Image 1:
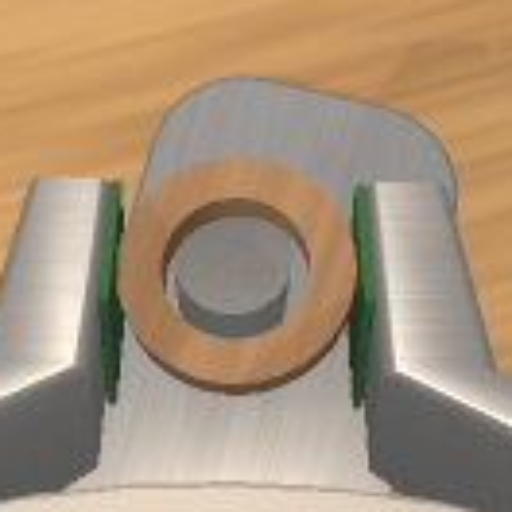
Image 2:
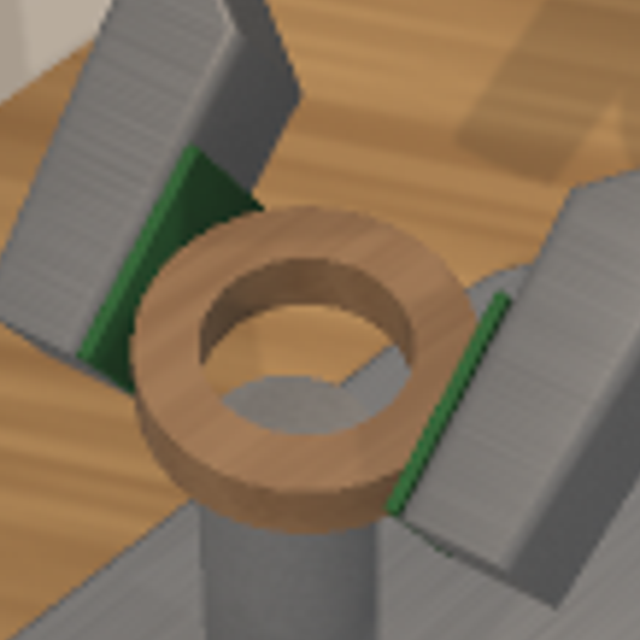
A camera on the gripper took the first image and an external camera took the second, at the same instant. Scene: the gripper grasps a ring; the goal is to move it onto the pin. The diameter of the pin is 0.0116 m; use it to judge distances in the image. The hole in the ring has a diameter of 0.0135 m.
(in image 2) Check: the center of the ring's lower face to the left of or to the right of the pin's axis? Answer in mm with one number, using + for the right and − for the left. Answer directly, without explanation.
+1.3
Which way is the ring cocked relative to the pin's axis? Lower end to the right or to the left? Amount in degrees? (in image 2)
left, 1°
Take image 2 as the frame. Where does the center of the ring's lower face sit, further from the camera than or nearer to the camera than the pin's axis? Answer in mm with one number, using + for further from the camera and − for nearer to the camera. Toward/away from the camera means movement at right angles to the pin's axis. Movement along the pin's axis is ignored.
+3.0
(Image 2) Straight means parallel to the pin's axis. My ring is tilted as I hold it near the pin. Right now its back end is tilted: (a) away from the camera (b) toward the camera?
b
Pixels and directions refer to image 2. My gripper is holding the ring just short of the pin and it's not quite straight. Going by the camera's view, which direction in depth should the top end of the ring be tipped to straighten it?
Away from the camera
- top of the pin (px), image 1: (232, 255)
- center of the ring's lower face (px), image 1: (238, 283)
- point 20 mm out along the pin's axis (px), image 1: (232, 189)
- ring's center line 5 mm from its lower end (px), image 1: (235, 267)
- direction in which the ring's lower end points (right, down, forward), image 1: [0.05, 0.52, 0.85]
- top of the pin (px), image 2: (287, 447)
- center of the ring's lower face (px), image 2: (306, 391)
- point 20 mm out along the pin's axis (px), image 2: (281, 243)
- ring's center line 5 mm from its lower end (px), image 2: (306, 346)
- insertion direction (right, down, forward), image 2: [0.01, 0.66, 0.75]
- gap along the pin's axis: 1.8 mm
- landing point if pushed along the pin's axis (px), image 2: (306, 408)
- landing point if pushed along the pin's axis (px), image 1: (238, 288)
